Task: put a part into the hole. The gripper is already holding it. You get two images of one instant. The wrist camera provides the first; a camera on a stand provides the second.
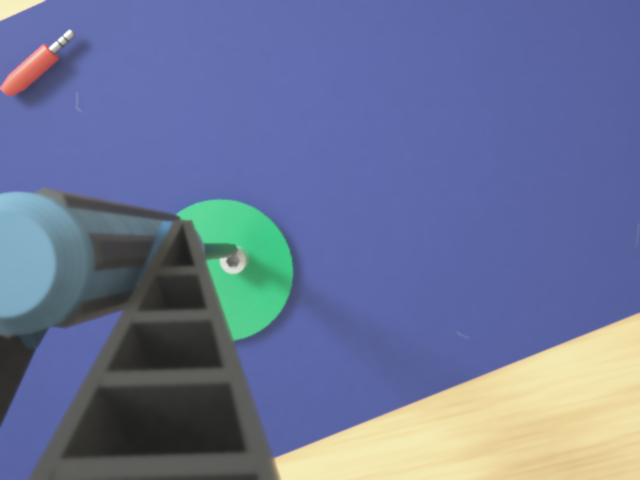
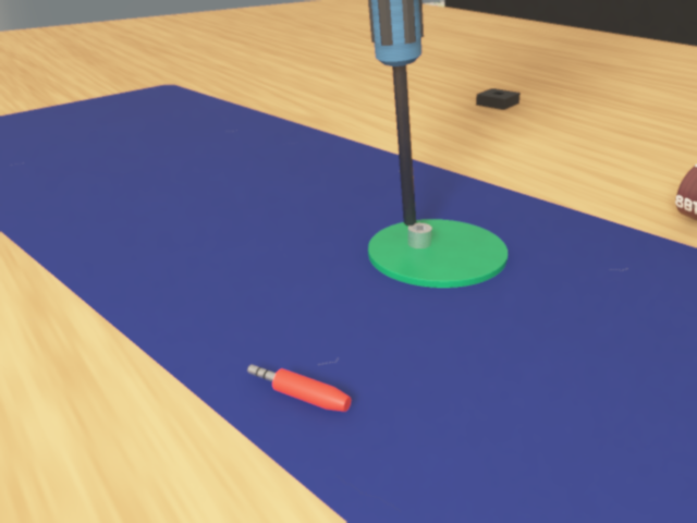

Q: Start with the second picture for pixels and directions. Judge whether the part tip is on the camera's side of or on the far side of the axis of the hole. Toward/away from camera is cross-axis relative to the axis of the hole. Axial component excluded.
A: camera's side

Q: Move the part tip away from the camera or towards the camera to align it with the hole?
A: away

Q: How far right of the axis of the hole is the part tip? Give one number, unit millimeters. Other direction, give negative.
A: -5.1

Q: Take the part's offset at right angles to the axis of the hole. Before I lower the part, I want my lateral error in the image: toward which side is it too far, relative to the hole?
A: The left.

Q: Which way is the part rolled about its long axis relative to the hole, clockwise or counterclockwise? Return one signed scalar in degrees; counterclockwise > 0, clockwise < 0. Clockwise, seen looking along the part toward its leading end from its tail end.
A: -1.2

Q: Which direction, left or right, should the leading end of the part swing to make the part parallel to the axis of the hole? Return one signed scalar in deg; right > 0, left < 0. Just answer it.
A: -5.0

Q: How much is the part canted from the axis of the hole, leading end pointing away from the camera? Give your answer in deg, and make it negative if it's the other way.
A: 3.7

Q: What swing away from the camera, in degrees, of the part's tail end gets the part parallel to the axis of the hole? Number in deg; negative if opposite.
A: 3.7
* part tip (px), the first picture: [231, 250]
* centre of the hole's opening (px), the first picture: [232, 261]
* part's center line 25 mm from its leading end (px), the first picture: [219, 250]
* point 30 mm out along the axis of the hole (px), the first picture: [219, 271]
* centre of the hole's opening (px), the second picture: [419, 227]
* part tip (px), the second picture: [410, 223]
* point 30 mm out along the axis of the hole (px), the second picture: [422, 172]
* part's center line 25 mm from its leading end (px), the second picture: [407, 179]
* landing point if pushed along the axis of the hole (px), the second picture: [409, 229]
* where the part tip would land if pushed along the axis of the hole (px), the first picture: [233, 249]
